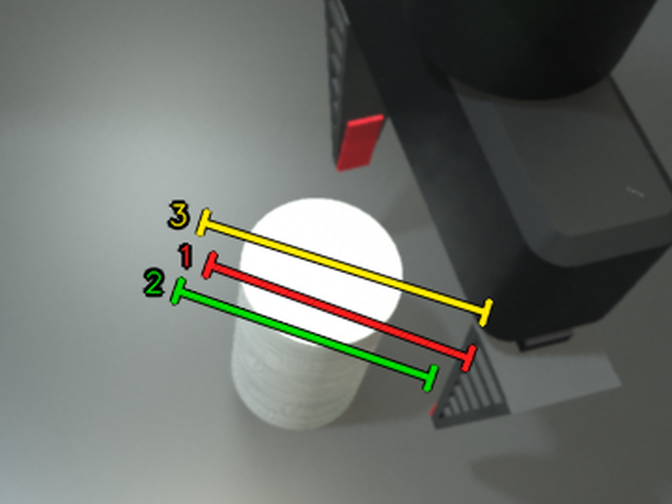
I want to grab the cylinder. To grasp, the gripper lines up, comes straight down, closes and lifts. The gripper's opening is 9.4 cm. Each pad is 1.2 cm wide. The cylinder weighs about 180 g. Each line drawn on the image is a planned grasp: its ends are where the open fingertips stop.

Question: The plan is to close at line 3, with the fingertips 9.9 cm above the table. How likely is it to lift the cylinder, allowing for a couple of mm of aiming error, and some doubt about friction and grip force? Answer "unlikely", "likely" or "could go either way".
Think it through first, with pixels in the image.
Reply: Open fingertips: [203, 222] and [485, 312]
Way in: clear.
Between the pads: nothing. They close 0.5 cm short of it.
Answer: unlikely
